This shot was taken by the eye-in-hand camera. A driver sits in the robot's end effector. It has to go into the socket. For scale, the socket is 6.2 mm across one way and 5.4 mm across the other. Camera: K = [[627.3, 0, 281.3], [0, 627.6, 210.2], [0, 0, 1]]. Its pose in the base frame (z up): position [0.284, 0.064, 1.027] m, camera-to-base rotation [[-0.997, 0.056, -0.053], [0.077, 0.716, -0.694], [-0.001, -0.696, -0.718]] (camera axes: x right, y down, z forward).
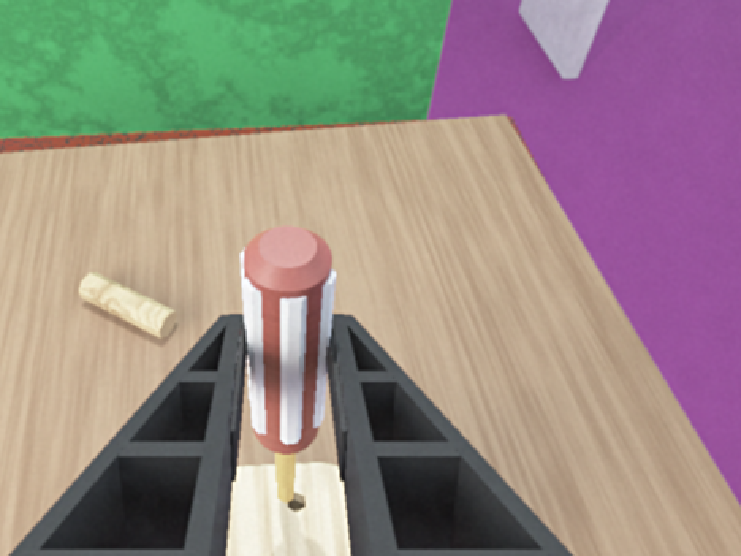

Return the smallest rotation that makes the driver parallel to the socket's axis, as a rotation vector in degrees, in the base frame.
[-4, 0, 0]
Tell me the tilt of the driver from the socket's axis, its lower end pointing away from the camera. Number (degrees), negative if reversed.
-4
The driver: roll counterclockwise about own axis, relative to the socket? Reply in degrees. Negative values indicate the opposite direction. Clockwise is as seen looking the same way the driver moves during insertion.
-3
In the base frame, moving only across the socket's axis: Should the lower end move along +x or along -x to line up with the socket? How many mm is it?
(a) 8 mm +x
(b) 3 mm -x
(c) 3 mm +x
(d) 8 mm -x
b
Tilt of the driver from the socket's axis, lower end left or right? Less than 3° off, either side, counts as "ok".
ok
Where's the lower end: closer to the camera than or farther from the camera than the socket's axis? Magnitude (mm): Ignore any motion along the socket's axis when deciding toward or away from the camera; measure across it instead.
Farther, 1 mm
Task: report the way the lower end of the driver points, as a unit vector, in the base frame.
[0.01, 0.06, -1.00]
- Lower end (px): (285, 494)
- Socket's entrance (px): (296, 502)
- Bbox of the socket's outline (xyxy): [287, 492, 305, 512]
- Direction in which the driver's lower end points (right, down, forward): [0.00, 0.74, 0.67]
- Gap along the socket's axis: 5 mm
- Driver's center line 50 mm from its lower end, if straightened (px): (286, 416)
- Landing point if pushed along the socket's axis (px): (285, 499)
